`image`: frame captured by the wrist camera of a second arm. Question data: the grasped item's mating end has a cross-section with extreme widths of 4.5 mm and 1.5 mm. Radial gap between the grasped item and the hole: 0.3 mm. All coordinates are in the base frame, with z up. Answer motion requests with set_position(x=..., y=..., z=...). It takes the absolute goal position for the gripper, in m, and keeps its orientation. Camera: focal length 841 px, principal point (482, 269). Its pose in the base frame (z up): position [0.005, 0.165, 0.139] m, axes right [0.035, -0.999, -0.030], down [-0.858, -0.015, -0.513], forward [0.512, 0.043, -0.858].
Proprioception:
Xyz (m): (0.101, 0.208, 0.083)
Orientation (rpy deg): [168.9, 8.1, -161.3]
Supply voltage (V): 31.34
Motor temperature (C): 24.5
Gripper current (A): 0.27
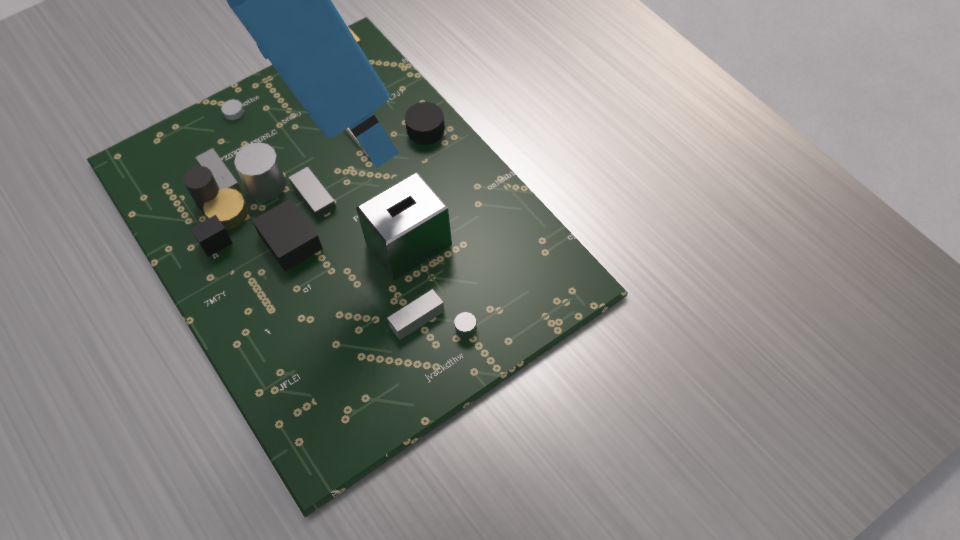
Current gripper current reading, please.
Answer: 0.27 A
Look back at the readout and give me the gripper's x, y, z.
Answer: (0.101, 0.208, 0.083)
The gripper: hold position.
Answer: set_position(x=0.101, y=0.208, z=0.083)
